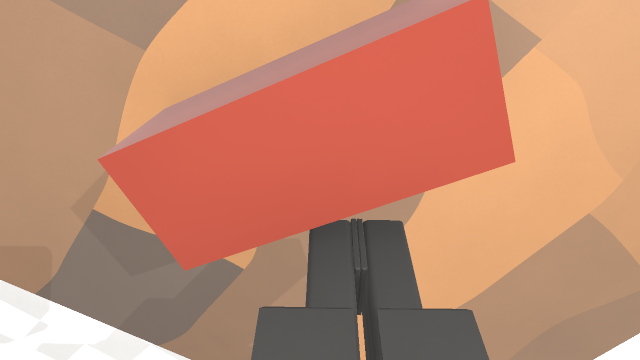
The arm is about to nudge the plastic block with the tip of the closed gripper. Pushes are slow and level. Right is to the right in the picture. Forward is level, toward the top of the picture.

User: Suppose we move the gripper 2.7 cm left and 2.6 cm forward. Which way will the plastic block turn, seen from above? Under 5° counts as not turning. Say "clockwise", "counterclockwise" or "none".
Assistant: clockwise
